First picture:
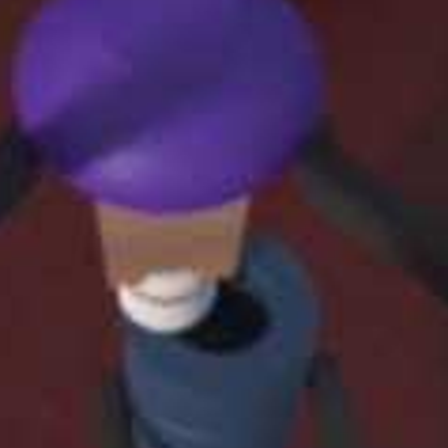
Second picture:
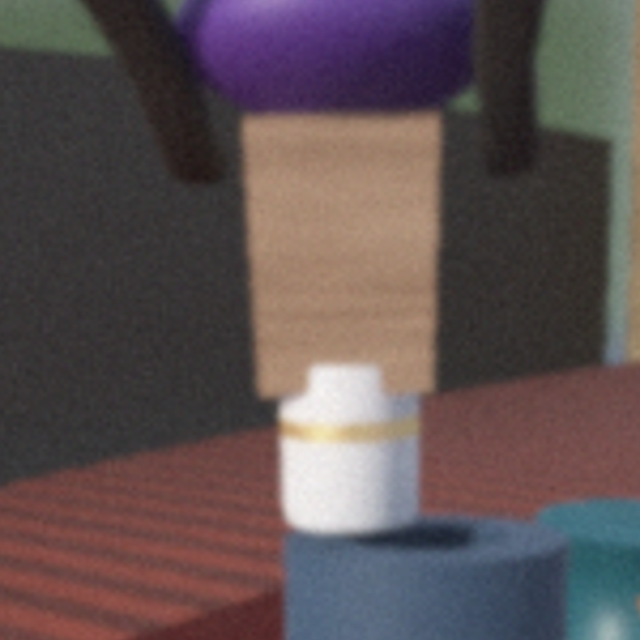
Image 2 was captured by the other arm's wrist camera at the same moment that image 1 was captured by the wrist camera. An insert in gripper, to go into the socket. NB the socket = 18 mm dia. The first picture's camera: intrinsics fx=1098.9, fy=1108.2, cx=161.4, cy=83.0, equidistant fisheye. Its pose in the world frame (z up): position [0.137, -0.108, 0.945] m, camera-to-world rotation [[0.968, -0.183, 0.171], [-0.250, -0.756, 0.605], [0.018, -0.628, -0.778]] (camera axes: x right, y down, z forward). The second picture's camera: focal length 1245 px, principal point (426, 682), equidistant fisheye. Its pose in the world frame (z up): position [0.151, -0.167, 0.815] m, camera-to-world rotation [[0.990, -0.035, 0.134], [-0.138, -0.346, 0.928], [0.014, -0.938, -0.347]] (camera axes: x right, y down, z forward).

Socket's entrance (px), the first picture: (220, 306)
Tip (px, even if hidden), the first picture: (166, 289)
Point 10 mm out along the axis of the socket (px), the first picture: (223, 273)
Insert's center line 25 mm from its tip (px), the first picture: (166, 210)
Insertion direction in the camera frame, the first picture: [0.00, 0.68, 0.74]
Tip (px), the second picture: (352, 516)
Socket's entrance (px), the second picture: (426, 535)
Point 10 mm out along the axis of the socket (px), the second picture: (426, 449)
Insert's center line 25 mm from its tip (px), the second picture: (347, 303)
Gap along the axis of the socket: 0.2 cm
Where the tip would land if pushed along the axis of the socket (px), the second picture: (352, 531)
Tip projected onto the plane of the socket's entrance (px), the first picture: (166, 295)
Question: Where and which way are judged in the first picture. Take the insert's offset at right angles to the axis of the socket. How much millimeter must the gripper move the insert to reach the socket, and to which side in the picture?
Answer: 9 mm to the right
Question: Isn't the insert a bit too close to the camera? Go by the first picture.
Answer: No
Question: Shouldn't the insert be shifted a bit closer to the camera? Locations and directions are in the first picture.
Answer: Yes
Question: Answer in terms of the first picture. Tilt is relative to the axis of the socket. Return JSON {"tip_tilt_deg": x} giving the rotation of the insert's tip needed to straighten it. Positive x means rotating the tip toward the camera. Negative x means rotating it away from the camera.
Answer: {"tip_tilt_deg": 4}
